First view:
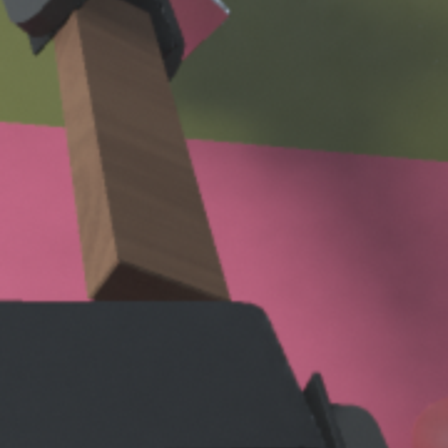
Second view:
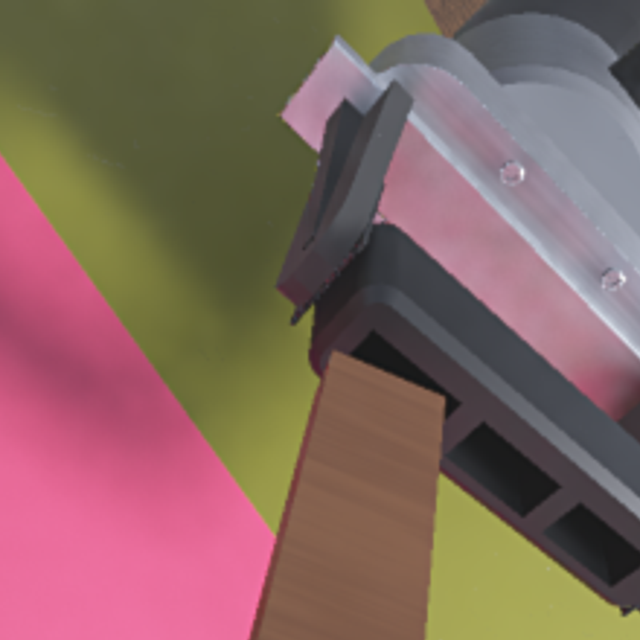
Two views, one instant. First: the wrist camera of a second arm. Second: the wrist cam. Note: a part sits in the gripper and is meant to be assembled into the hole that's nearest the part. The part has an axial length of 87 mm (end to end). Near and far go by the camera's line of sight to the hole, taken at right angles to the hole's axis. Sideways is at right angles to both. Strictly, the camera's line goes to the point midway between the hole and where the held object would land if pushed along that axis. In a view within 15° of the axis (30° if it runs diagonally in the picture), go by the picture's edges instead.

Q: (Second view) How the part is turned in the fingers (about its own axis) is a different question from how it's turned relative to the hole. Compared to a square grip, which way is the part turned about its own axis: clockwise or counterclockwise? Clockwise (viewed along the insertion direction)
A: clockwise

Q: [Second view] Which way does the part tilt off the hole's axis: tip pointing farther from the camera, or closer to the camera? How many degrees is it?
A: 4° farther

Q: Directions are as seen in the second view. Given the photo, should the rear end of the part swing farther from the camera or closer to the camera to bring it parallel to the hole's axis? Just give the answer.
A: farther

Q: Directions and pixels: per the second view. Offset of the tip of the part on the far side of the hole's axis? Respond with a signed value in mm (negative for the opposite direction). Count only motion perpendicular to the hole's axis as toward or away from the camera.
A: -4.1

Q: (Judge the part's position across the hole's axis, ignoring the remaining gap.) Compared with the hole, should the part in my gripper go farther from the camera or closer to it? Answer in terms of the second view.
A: It should go farther from the camera.

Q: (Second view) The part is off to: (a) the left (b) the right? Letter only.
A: a

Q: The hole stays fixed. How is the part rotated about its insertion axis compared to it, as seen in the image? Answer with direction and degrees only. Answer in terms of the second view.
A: counterclockwise 19 degrees

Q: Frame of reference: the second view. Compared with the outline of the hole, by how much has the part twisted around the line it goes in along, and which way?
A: Anticlockwise, 19°.

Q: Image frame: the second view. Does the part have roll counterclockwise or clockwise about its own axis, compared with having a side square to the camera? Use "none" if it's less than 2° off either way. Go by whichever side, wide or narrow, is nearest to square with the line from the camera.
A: clockwise

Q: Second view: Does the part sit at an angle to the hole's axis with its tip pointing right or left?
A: right

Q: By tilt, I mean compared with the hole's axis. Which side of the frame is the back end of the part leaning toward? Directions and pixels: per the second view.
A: Left
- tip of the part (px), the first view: x=159, y=301
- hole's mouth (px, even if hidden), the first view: x=137, y=353
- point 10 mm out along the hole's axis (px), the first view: x=122, y=302
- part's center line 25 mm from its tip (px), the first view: x=137, y=193
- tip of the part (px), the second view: x=379, y=394
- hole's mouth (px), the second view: x=399, y=386
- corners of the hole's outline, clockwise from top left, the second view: x=373, y=329, x=463, y=403, x=423, y=440, x=334, y=369
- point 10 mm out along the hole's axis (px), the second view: x=399, y=420
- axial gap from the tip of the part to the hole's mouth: 9.3 mm
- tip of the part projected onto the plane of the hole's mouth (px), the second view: x=380, y=364
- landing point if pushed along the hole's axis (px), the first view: x=176, y=348
